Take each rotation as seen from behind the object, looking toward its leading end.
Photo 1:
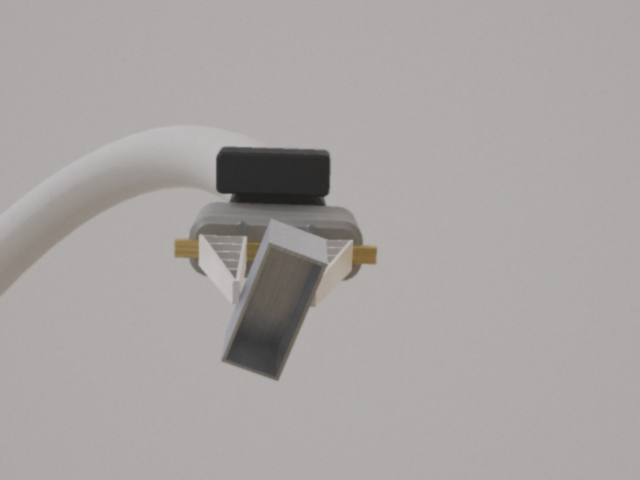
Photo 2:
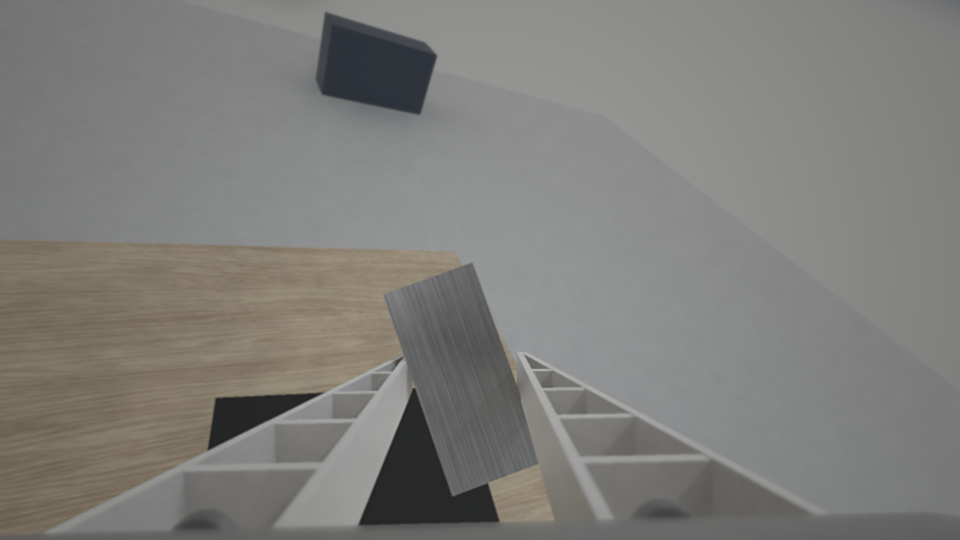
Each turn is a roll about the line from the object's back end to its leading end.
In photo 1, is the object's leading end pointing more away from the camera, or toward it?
Toward
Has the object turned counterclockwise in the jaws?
Yes
